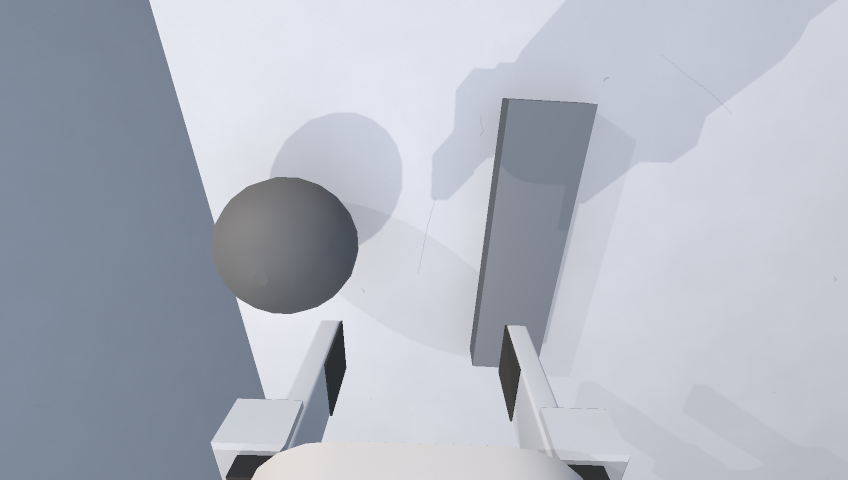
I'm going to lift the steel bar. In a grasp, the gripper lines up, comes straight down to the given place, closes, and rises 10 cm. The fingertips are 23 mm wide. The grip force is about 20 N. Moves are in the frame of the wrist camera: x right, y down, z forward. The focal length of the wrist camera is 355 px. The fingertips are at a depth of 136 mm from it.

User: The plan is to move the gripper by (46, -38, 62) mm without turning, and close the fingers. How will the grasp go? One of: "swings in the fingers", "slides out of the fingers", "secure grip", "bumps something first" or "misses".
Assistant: secure grip

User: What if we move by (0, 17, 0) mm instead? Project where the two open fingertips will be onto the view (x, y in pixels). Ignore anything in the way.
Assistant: (344, 390) and (501, 394)

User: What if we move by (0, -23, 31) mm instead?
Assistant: (359, 276) and (487, 279)

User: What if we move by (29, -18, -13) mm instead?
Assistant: (420, 304) and (594, 309)
